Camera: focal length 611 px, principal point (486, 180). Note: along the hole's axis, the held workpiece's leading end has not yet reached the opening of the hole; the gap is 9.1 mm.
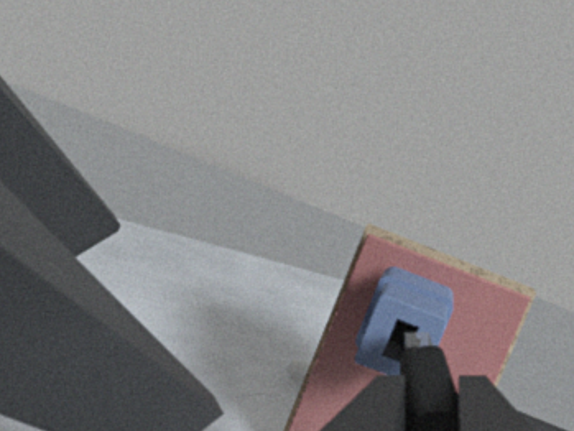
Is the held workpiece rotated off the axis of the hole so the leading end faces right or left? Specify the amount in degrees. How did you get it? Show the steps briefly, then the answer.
Leading end at (416, 351)
30 mm back along its center line: (428, 403)
If it were straight, that would be at (409, 396)
The difference has a component of 19.4 px right
At about 4.2 px/mm, that's 19.4 / 4.2 = 4.6 mm
Its tail end leans asin(4.6 / 30) = 9° that way, so its leading end points left
Answer: 9° left
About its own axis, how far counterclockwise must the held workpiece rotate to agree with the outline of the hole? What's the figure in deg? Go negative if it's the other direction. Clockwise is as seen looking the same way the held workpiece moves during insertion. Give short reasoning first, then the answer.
Across its leading end, its midline runs from (401, 352) to (431, 350)
Matched to the hole, that would run from (402, 347) to (430, 355)
So it's rolled about 21° counterclockwise
Answer: -21
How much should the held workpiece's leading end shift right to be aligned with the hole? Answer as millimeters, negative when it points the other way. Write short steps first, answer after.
Leading end at (416, 351), hole at (400, 341)
Gap along the axis ≈ 9.1 mm
Pushed straight in, it lands at (418, 340)
Its miss has a component of 17.2 px right
Scale that way ≈ 3.33 px/mm
Offset = 17.2 / 3.33 = 5.2 mm
Answer: -5.2
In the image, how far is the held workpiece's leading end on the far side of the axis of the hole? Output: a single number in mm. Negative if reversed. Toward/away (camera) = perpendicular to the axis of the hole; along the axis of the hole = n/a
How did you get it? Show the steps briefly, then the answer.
Leading end at (416, 351), hole at (400, 341)
Gap along the axis ≈ 9.1 mm
Pushed straight in, it lands at (418, 340)
Its miss has a component of 3.7 px to the near side
Scale that way ≈ 3.25 px/mm
Offset = 3.7 / 3.25 = 1.1 mm
Answer: -1.1
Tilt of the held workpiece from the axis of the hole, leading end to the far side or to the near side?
near side
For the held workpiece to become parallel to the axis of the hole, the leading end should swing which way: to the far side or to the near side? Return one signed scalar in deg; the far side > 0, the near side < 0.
2
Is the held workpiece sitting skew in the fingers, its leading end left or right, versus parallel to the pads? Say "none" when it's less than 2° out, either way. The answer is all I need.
left
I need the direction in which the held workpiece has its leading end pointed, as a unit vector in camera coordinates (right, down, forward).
[-0.20, -0.14, 0.97]
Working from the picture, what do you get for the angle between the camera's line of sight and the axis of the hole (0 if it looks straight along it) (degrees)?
20
